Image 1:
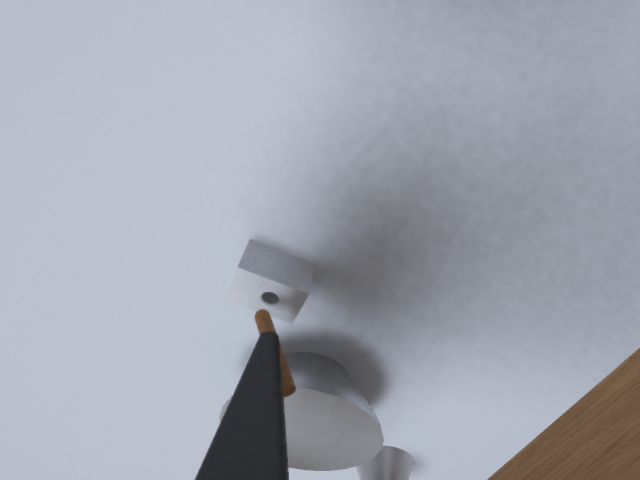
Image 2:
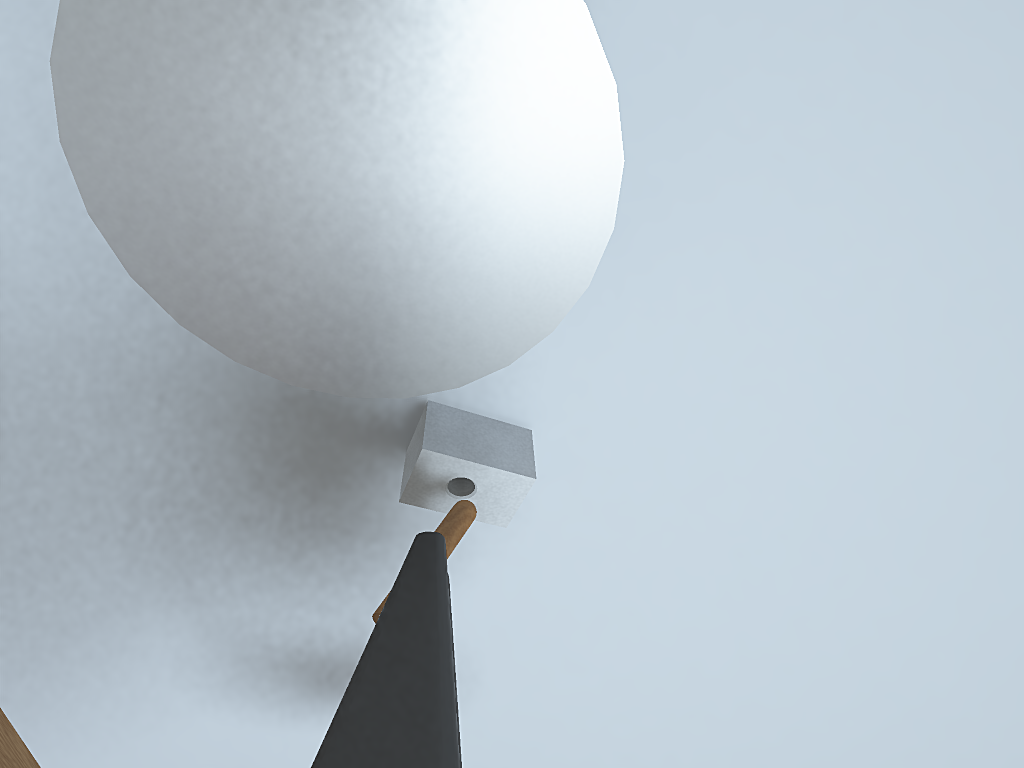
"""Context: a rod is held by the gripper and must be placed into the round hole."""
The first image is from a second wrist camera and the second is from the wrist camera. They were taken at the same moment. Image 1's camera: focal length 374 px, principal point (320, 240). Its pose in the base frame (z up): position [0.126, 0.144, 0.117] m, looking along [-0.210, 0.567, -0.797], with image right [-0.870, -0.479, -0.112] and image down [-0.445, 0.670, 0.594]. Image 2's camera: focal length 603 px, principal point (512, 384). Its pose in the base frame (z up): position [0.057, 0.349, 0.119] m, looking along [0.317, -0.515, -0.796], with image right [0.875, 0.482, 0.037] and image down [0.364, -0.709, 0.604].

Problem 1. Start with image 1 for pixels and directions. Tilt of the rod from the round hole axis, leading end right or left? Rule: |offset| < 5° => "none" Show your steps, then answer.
Leading end at (260, 311)
30 mm back along its center line: (283, 379)
If it were straight, that would be at (237, 383)
The difference has a component of 42.8 px right
At about 3.18 px/mm, that's 42.8 / 3.18 = 13.5 mm
Its tail end leans asin(13.5 / 30) = 27° that way, so its leading end points left
Final answer: left
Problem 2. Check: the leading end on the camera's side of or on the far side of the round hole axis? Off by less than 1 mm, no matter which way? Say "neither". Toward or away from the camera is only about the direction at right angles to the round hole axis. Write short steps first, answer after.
Image 1: leading end at (260, 311), round hole at (269, 298)
Image 2: leading end at (470, 504), round hole at (461, 488)
Let g be the gap along the axis, d the offset away from image 1's camera, and s the offset to the right in image 1
s ≈ -1.9 mm
In image 1 it looks 5.3 mm out along the axis: 0.74 g + 0.67 d + 0.01 s = 5.3
In image 2 it looks 3.6 mm out along the axis: 0.73 g - 0.67 d - 0.15 s = 3.6
Solving: g = 5.9 mm, d = 1.5 mm
Final answer: far side
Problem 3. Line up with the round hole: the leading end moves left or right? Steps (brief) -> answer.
Leading end at (260, 311), round hole at (269, 298)
Gap along the axis ≈ 5.9 mm
Pushed straight in, it lands at (264, 300)
Its miss has a component of 5.0 px left
Scale that way ≈ 2.59 px/mm
Offset = 5.0 / 2.59 = 1.9 mm
Final answer: right
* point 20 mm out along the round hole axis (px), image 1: (257, 340)
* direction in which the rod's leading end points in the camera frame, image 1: [-0.36, -0.59, 0.73]
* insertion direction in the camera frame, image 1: [0.11, -0.59, 0.80]
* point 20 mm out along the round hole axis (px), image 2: (458, 557)
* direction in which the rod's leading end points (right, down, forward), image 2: [0.42, -0.52, 0.74]
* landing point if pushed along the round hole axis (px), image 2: (470, 485)
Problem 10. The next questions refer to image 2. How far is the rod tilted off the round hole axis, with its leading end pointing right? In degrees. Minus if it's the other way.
27
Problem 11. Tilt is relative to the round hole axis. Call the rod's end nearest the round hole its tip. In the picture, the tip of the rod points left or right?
right
